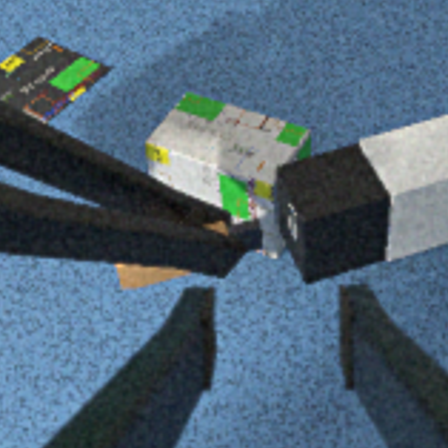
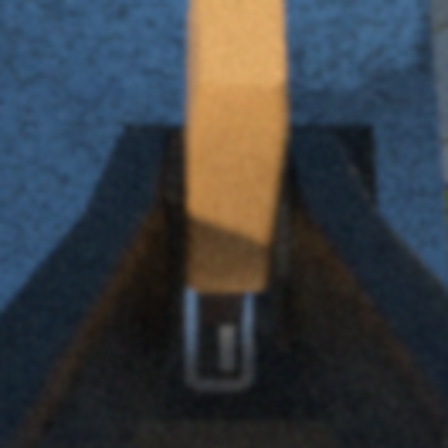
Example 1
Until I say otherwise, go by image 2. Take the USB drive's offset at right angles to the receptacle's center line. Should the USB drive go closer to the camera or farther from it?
Closer

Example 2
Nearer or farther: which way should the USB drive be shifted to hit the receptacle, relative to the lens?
Nearer

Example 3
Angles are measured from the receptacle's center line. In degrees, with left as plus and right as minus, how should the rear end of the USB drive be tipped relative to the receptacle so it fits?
+2°

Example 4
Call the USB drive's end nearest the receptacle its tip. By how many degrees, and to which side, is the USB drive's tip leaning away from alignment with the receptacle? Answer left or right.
2 degrees, left

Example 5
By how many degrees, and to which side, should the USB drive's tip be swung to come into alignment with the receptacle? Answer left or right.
2 degrees, right
